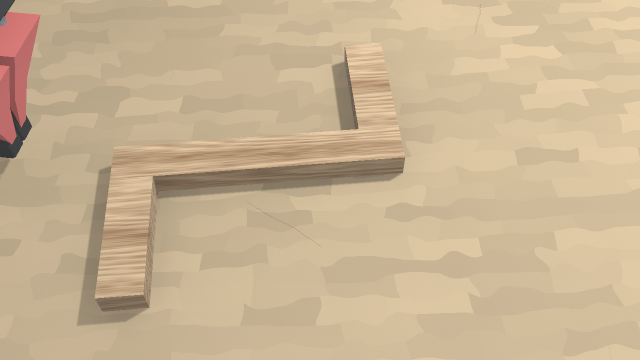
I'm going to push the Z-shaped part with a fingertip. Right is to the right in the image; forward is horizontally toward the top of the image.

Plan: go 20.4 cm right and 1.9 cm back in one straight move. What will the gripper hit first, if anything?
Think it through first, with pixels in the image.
Path of the gripper's tip: (12, 140) to (461, 170)
Height above the table: 1.6 cm to 1.6 cm
Nothing is in the way.
Answer: Nothing
